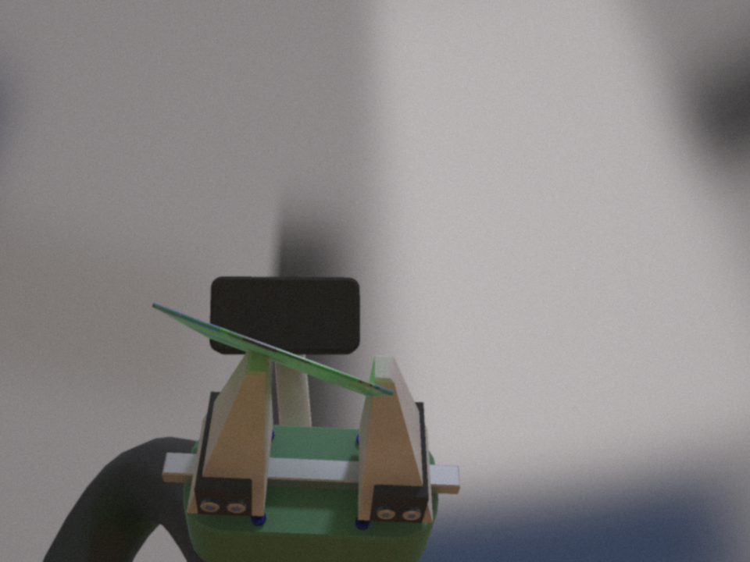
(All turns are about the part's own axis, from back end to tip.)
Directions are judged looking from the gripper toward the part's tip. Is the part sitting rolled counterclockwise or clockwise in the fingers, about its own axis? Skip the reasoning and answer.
counterclockwise
